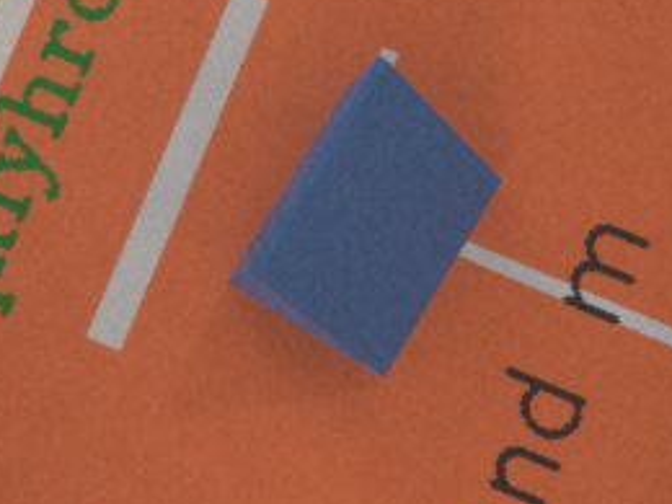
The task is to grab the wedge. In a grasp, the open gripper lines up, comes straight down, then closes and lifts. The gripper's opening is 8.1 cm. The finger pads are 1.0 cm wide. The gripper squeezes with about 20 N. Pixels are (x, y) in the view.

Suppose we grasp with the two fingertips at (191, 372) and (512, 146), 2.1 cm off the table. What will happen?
It slips out of the fingers as they lift.
